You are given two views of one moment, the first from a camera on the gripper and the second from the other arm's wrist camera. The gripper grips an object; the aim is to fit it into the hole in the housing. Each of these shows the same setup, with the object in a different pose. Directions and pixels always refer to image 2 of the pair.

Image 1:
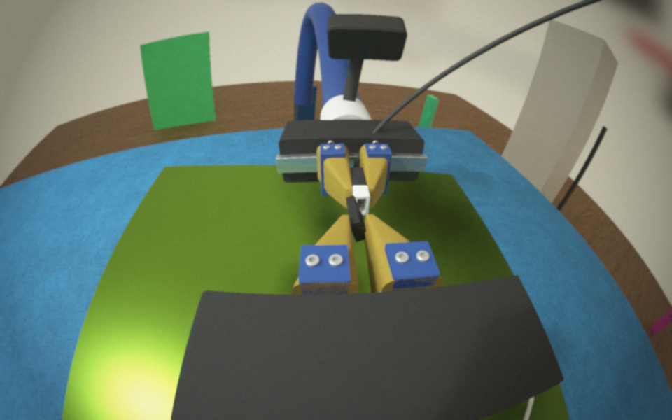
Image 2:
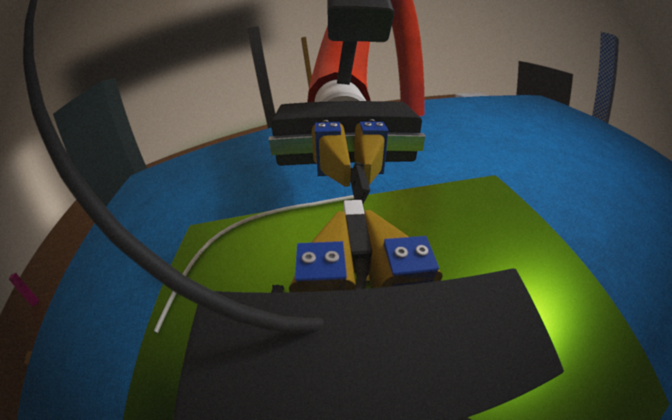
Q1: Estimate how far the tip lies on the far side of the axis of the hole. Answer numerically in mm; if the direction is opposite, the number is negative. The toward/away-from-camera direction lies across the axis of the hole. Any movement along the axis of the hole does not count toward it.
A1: -4.3
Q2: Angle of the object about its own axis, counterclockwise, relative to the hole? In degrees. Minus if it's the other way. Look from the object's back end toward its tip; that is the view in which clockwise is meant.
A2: 19.5
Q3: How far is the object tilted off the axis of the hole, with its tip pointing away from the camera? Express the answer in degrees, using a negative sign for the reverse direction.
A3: 3.0

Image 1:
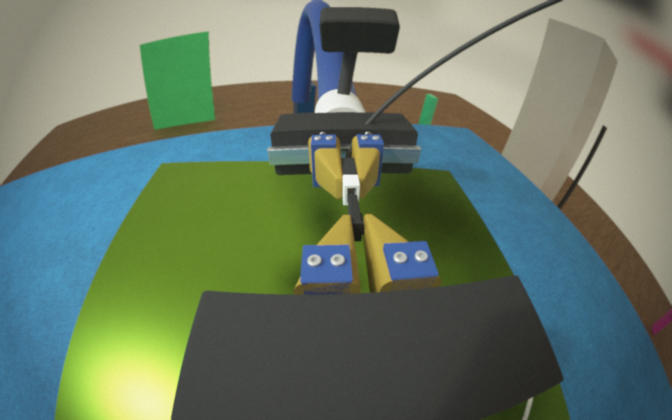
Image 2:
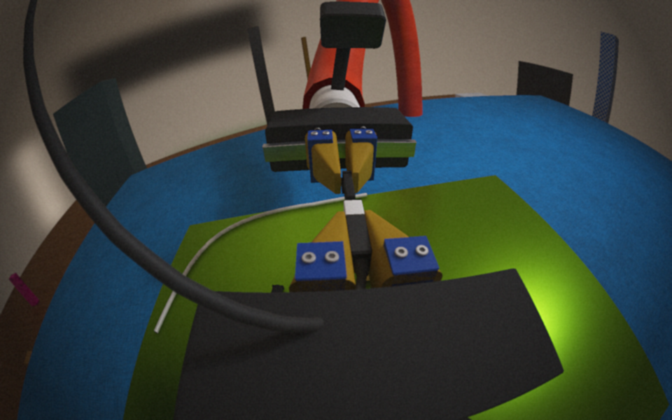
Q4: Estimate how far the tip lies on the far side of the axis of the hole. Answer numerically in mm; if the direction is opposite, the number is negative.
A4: 0.0
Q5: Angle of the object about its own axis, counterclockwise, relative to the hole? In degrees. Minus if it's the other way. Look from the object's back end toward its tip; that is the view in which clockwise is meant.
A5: 0.0
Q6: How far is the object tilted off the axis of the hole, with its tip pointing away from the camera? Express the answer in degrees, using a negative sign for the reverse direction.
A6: 0.0

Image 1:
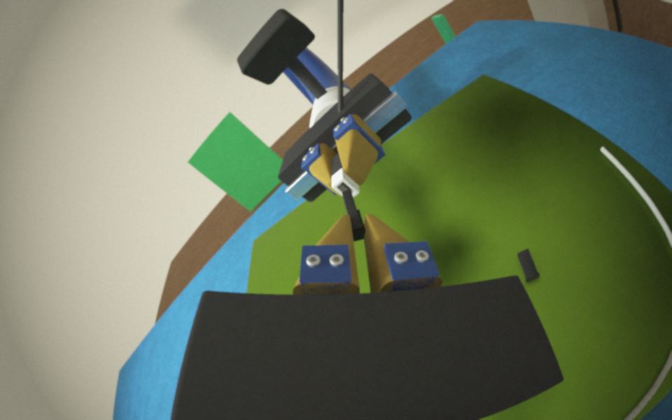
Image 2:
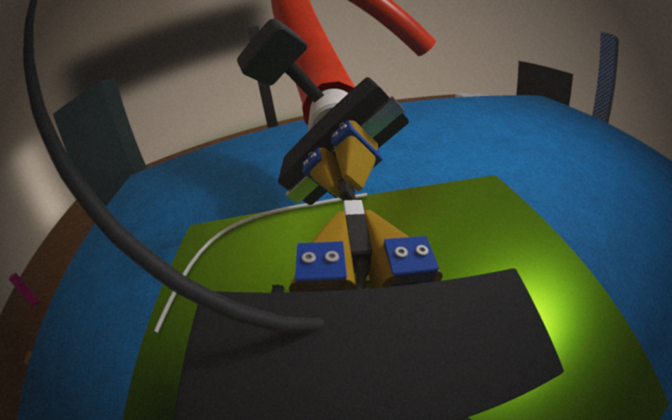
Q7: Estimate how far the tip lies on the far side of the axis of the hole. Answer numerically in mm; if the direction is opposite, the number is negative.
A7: -1.2
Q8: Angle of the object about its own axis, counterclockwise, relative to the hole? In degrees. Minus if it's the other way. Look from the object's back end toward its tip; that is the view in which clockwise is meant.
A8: -33.7
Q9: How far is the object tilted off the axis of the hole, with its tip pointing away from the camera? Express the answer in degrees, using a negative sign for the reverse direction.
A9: -16.3
